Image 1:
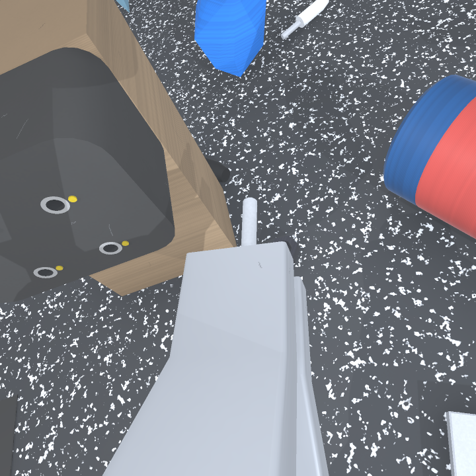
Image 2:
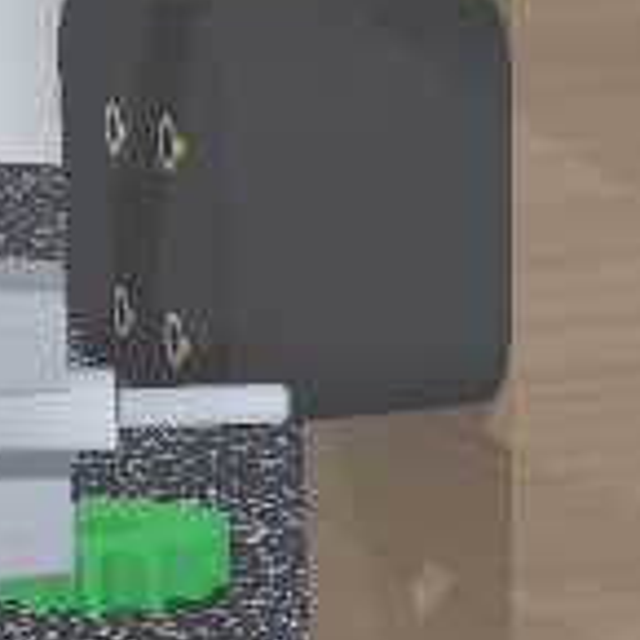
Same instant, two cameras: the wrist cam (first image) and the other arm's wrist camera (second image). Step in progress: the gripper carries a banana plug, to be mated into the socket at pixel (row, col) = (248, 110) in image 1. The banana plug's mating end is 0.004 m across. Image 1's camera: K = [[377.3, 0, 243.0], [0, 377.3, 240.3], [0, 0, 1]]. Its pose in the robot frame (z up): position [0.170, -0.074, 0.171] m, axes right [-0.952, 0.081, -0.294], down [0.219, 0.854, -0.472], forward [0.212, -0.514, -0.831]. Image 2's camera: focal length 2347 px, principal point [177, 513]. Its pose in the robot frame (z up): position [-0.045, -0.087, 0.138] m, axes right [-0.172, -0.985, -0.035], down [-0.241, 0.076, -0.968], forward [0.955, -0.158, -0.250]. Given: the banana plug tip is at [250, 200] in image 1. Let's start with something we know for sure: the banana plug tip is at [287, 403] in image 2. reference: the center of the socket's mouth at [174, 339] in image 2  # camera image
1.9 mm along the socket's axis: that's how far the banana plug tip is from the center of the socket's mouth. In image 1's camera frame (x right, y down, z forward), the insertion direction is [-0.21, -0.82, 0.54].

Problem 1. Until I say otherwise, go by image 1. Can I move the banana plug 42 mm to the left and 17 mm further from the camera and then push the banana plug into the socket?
No. Swing the banana plug's back end 14° to the right and 4° nearer to the camera, pivoting on its tip. Then make that move, and guide it straight in.
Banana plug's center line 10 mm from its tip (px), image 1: [249, 230]
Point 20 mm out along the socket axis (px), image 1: [112, 308]
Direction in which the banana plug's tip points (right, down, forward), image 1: [0.03, -0.87, 0.50]
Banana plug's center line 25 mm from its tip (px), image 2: [46, 411]
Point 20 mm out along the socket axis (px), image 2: [14, 353]
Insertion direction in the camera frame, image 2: [0.95, -0.11, 0.29]
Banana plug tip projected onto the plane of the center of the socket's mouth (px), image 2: [304, 401]
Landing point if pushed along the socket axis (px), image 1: [248, 195]
